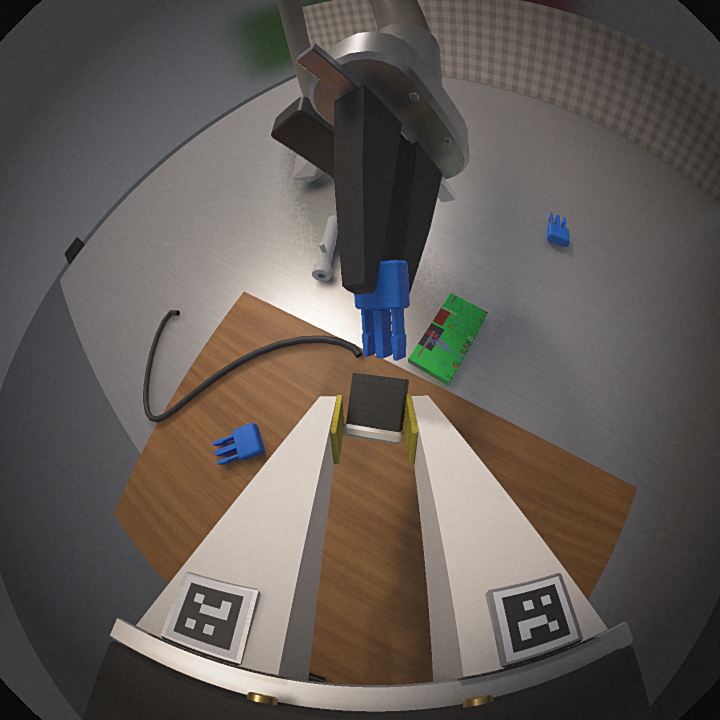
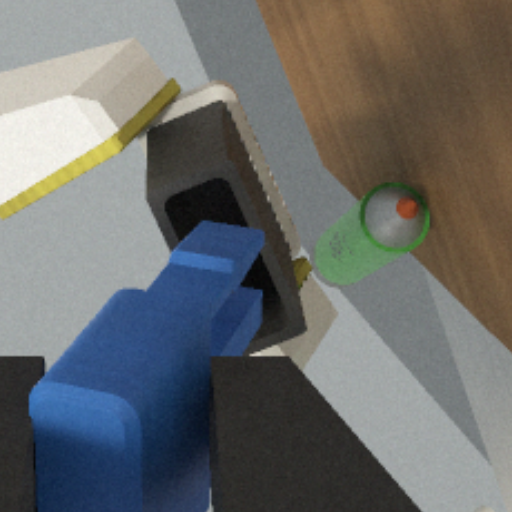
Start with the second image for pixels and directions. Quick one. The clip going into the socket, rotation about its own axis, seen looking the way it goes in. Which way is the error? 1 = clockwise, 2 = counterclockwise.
1
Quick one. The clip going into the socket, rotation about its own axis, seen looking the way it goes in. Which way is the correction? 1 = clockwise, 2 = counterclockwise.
2
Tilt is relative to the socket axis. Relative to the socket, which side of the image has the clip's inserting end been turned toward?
Right
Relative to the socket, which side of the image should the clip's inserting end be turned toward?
Left
